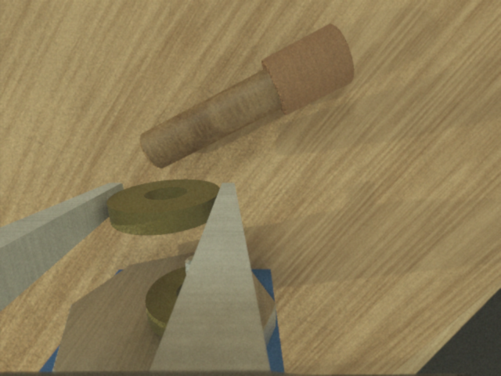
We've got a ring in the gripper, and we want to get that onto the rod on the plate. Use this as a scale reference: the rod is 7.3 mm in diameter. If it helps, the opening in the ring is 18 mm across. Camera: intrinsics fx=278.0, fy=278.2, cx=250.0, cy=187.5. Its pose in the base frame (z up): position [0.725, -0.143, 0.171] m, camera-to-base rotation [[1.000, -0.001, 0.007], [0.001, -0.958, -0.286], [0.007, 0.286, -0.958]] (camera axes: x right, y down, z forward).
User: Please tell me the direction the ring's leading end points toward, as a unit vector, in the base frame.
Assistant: [0.03, -1.00, 0.00]
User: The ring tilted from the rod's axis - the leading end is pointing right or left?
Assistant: Right
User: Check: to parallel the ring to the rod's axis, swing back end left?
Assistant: No
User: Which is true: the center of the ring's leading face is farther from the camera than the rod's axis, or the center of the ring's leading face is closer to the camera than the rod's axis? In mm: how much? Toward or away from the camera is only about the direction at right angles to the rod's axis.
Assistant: 0 mm
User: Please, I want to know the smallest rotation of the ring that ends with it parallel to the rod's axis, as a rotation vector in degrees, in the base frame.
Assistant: [0, 0, -2]
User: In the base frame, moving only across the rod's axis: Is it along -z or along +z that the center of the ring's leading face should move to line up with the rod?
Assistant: -z
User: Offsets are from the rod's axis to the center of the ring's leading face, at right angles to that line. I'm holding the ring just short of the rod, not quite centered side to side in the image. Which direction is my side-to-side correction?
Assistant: Rightward.
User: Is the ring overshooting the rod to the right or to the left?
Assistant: left
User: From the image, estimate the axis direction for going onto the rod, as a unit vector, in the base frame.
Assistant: [0.00, -1.00, 0.00]
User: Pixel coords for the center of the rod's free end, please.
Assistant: (193, 258)
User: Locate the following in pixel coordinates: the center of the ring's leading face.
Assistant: (168, 212)
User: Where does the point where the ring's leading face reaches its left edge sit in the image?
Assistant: (111, 219)
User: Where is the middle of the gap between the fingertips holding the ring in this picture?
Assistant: (173, 192)
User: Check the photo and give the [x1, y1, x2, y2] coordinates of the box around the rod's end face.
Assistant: [187, 255, 198, 260]
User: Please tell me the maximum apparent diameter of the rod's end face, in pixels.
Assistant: 10 px
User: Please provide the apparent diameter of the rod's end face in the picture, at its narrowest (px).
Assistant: 5 px
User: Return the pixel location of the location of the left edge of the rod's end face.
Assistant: (187, 258)
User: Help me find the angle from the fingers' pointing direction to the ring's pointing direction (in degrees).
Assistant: 90 degrees
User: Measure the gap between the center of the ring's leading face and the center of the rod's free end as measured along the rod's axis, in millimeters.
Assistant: 24 mm
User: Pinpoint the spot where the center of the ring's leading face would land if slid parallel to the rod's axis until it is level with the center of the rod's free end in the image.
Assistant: (173, 261)
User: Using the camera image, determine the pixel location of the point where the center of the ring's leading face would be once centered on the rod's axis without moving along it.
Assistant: (189, 209)
